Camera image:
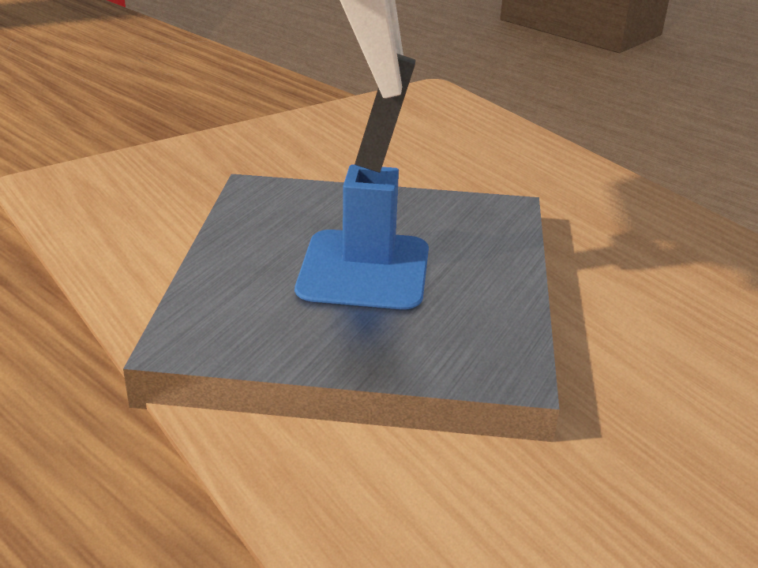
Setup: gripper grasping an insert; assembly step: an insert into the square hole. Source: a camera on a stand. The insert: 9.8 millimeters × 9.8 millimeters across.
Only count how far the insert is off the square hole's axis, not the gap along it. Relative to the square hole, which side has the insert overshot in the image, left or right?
Left
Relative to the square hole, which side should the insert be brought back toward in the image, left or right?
Right
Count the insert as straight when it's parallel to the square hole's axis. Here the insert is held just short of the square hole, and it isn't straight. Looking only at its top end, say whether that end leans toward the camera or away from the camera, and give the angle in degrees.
Away from the camera, 9°
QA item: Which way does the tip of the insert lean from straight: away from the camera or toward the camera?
The tip leans 9° toward the camera.
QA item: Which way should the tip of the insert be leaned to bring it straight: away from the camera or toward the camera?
The tip should be leaned 9° away from the camera.
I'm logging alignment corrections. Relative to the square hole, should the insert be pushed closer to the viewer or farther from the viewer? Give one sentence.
It should be pushed farther from the viewer.
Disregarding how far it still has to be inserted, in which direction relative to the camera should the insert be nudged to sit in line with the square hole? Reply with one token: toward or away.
away
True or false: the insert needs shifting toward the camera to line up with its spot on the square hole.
False
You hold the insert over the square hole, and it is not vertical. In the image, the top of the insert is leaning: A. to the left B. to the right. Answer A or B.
B
